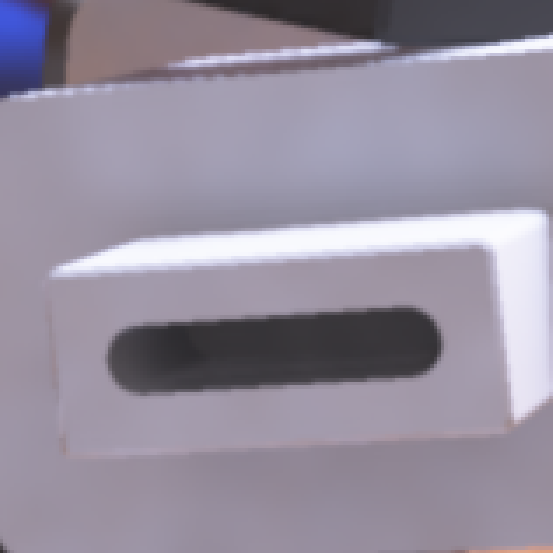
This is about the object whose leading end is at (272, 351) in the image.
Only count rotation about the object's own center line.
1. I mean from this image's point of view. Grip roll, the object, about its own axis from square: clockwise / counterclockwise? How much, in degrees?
15 deg counterclockwise
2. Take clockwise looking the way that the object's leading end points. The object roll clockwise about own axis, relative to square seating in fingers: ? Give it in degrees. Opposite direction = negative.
+15
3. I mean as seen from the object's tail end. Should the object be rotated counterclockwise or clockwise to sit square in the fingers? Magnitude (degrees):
15 deg counterclockwise
